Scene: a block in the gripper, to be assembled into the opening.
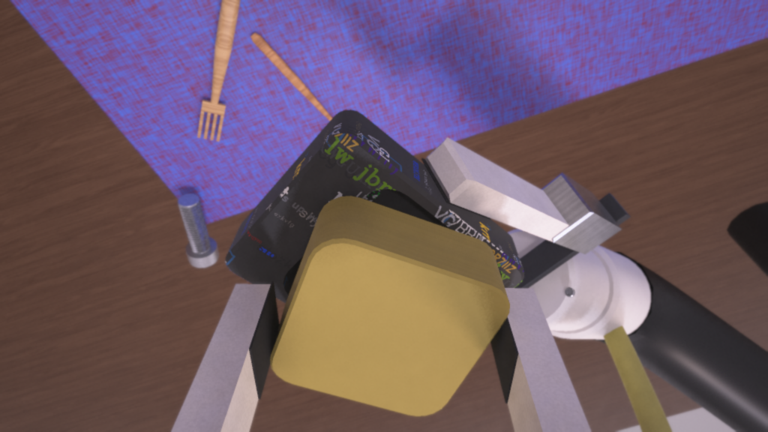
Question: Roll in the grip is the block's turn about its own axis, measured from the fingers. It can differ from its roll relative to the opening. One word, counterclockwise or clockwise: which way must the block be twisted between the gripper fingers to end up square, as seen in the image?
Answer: counterclockwise

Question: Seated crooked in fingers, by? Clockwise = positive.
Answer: +21°

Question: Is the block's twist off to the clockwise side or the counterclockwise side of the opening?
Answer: counterclockwise

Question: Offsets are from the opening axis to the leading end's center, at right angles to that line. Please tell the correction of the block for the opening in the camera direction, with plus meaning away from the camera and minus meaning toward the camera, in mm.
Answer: +2.0 mm

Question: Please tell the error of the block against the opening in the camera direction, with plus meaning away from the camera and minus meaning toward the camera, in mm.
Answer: -2.0 mm

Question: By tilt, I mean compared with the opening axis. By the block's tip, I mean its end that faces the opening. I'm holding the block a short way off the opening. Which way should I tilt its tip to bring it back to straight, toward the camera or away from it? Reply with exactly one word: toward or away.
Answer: toward

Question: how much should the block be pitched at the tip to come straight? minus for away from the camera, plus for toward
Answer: +3°

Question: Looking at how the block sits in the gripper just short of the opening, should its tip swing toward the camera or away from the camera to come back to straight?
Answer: Its tip should swing 3° toward the camera.

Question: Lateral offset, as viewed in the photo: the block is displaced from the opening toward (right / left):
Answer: Left

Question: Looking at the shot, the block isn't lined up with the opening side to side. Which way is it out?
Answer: Left

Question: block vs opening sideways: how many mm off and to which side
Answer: 2.1 mm, left
